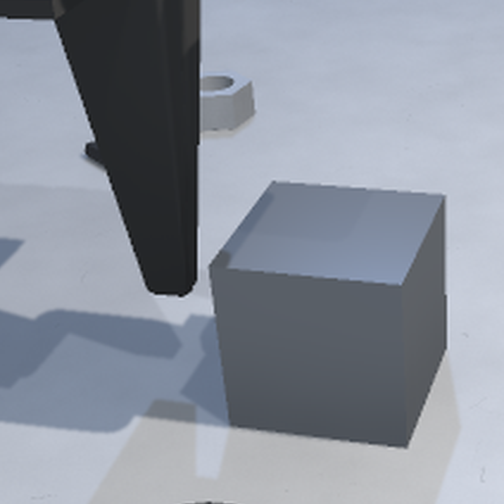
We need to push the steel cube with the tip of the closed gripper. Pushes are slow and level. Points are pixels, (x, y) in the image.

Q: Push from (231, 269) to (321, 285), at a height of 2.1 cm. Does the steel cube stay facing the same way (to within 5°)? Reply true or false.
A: false
